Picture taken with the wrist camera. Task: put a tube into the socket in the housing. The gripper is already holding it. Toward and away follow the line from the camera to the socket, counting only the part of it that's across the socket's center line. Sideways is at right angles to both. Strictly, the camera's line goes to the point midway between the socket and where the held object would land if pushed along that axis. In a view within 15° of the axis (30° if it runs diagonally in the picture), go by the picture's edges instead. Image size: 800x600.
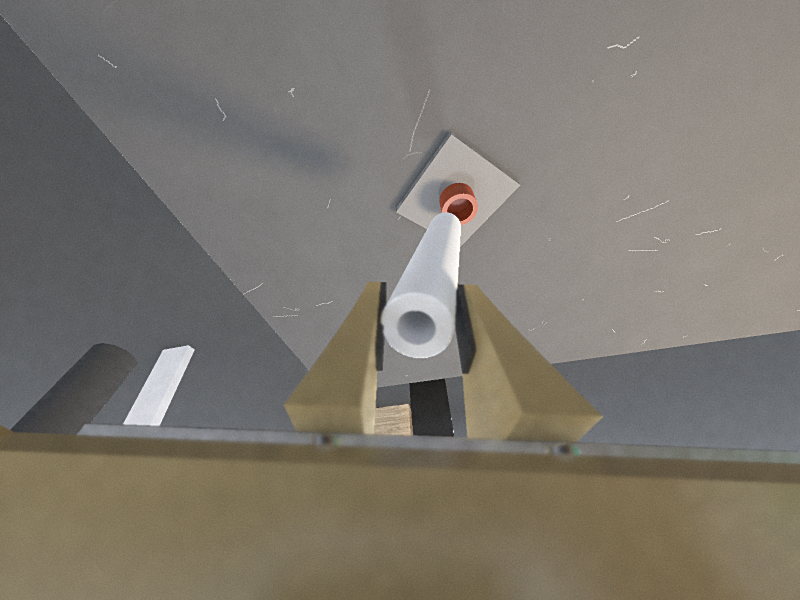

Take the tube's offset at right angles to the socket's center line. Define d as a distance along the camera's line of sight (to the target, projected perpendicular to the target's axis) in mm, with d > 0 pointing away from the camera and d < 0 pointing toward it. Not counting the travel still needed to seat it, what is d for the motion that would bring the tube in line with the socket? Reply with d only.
20.6
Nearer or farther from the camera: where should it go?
farther
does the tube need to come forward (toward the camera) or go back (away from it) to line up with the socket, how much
back, 20.6 mm
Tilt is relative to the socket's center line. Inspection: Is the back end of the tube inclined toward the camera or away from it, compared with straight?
The back end is inclined 26° toward the camera.
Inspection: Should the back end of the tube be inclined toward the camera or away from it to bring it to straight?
The back end should be inclined 26° away from the camera.
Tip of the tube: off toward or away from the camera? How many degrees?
Away, 26°
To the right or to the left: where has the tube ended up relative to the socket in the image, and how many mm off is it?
To the left, 12.4 mm
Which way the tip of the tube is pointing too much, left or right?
It points too much to the right.
